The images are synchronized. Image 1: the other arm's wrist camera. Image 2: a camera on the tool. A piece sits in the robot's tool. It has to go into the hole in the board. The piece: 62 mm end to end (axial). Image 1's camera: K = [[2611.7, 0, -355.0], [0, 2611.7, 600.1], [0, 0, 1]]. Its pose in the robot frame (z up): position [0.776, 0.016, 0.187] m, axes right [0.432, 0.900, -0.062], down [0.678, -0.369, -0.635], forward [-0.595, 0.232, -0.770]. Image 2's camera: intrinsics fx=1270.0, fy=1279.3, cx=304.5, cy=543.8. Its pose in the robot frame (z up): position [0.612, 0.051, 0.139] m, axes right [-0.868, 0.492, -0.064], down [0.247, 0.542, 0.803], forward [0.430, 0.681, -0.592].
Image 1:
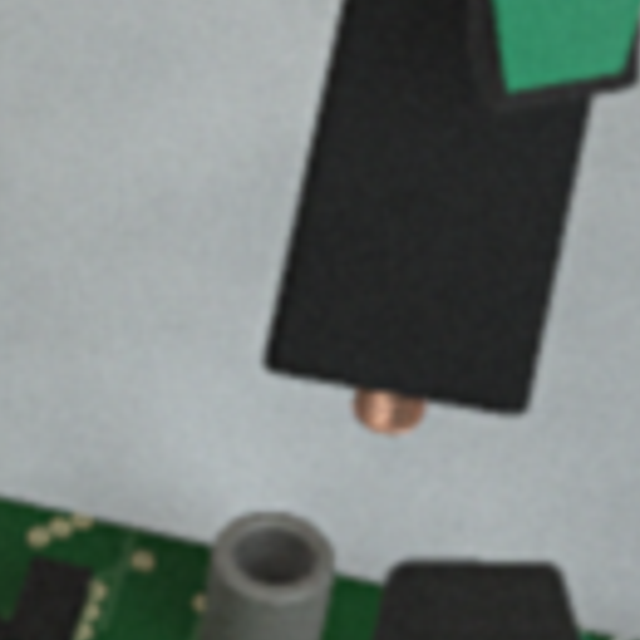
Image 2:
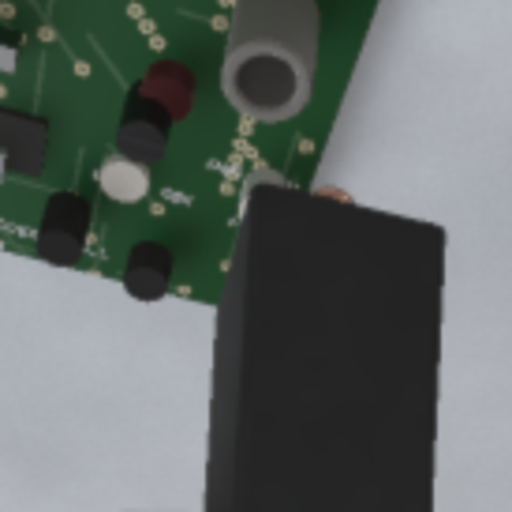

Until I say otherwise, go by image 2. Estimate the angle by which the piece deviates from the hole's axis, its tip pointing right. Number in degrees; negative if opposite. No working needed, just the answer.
-1
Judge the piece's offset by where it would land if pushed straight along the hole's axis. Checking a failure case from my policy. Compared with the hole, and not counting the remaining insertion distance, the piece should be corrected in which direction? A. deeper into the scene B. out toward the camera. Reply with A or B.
B
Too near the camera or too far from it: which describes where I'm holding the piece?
Too far from it.
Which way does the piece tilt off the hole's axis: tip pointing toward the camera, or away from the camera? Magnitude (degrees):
0 deg
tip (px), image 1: (387, 411)
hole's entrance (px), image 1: (274, 552)
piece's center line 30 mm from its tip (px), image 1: (448, 129)
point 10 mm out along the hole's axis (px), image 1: (289, 473)
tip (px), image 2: (329, 207)
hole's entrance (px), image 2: (267, 84)
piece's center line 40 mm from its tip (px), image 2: (314, 486)
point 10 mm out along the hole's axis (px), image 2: (259, 140)
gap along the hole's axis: 9.5 mm
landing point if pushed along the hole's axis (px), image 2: (334, 153)
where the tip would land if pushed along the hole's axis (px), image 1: (370, 487)
